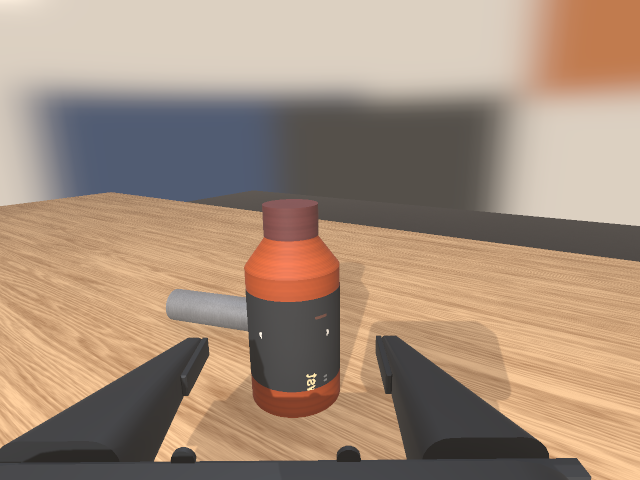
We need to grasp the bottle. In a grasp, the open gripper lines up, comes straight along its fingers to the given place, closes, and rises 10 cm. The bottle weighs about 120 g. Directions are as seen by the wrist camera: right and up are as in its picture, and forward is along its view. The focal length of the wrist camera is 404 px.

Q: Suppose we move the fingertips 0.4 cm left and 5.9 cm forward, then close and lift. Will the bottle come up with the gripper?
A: Yes.
